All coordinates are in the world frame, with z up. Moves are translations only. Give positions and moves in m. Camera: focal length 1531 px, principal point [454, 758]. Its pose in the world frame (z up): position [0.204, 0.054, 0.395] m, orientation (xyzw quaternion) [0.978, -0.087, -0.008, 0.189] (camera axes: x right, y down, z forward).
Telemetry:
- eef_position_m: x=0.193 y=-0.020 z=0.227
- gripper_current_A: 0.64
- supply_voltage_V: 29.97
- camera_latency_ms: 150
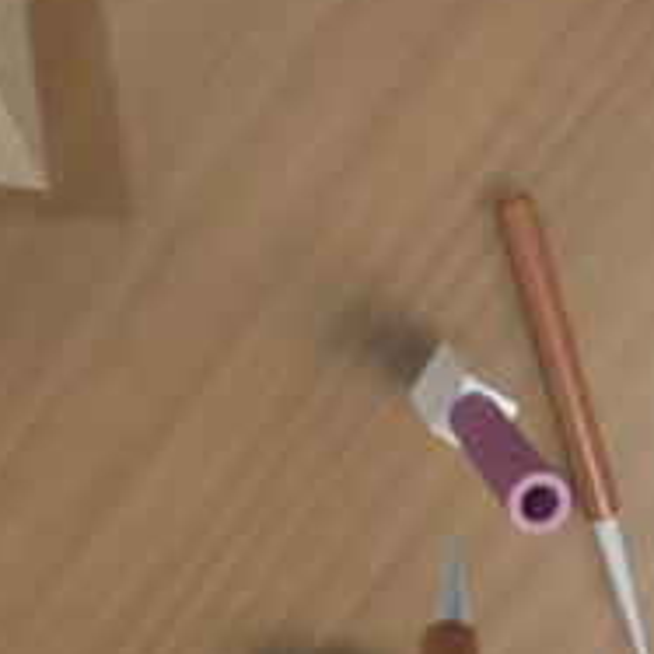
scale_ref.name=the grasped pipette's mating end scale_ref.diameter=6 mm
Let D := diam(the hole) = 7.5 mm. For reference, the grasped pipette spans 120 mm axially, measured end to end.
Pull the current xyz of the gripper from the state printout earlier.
x=0.193 y=-0.020 z=0.227

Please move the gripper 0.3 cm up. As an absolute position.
x=0.193 y=-0.020 z=0.230
